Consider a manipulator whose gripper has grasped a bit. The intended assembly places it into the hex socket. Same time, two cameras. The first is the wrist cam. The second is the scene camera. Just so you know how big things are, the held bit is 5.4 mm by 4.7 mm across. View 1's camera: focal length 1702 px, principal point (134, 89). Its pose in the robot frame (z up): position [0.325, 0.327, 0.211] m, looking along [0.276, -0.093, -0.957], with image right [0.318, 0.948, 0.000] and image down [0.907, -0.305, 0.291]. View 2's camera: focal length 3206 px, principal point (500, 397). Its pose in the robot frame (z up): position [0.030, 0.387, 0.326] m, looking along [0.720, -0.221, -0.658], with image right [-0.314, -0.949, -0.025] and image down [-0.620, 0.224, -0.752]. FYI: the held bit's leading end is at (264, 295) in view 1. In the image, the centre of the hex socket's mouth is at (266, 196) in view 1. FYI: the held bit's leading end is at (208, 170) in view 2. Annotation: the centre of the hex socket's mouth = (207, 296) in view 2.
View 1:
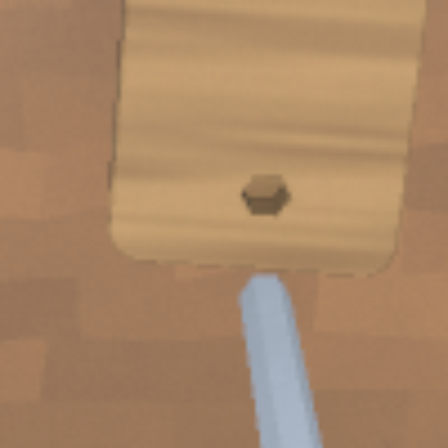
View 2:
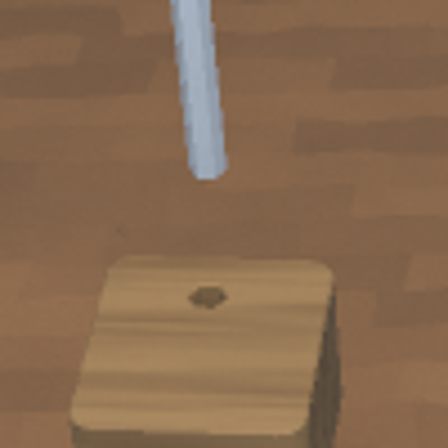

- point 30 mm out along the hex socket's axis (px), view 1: (288, 301)
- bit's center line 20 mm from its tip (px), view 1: (279, 380)
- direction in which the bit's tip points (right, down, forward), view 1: [0.00, -0.29, 0.96]
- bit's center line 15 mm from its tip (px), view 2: (199, 86)
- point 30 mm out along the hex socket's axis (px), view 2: (189, 133)
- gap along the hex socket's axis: 21 mm
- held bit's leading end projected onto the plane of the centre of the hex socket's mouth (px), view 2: (220, 281)
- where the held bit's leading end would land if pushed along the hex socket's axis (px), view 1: (251, 223)

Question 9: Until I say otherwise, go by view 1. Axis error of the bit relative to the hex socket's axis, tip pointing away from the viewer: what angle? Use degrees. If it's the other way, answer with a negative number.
0

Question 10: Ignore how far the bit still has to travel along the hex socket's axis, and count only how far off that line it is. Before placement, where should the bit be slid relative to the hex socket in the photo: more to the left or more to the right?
It should be slid more to the right.

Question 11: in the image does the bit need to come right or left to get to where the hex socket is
right

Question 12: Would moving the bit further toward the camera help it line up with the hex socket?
Yes

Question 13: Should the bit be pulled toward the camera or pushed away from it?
pulled
